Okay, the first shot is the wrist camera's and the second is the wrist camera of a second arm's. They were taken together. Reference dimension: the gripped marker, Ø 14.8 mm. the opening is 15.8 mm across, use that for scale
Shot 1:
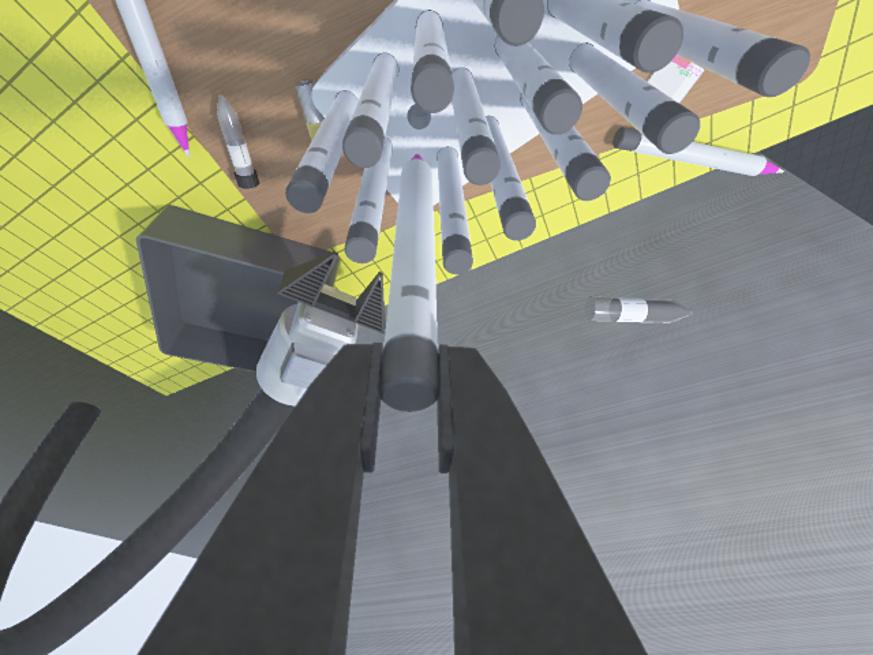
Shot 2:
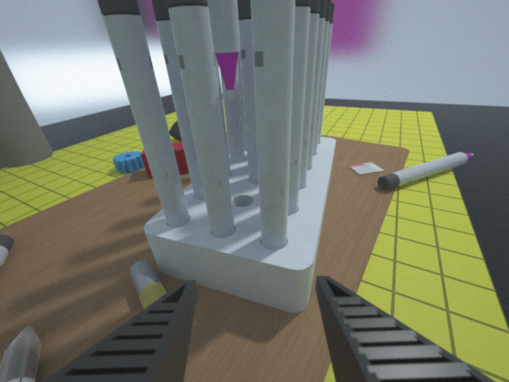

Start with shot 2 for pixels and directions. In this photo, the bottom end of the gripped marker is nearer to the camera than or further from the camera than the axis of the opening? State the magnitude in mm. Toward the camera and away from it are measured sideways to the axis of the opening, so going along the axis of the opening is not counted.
further, 3.0 mm
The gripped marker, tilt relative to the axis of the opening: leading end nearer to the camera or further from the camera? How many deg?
0°
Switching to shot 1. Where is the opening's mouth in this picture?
(419, 116)
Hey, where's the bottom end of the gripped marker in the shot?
(417, 153)
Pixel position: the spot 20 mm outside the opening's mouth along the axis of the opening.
(418, 127)
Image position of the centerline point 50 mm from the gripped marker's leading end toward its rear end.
(415, 200)
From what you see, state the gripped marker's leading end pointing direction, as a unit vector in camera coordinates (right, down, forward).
[-0.02, -0.72, 0.69]
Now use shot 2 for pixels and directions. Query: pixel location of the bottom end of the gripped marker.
(231, 100)
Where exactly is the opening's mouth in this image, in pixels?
(242, 200)
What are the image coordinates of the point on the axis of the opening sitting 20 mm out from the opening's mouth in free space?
(240, 176)
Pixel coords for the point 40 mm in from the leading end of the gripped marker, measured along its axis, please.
(223, 16)
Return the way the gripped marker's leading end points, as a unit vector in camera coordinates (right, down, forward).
[0.05, 0.85, 0.53]
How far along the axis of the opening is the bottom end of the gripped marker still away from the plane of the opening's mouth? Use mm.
69.2 mm
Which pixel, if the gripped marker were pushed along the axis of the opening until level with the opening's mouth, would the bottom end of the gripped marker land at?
(240, 198)
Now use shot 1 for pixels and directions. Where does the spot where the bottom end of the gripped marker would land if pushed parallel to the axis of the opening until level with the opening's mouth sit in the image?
(418, 111)
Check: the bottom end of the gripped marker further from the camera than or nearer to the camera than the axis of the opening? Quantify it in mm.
nearer, 3.4 mm
